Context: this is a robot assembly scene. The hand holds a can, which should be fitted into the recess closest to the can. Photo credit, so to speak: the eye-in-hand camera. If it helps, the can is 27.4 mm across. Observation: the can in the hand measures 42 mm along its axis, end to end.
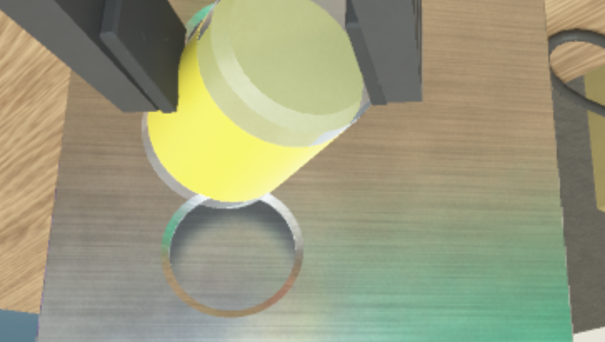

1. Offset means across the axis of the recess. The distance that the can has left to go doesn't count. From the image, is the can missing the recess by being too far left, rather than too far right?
Yes
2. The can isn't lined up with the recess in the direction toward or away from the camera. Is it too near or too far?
Too far
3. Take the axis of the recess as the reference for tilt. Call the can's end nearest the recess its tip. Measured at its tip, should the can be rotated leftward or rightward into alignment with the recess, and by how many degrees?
Rightward, 20°
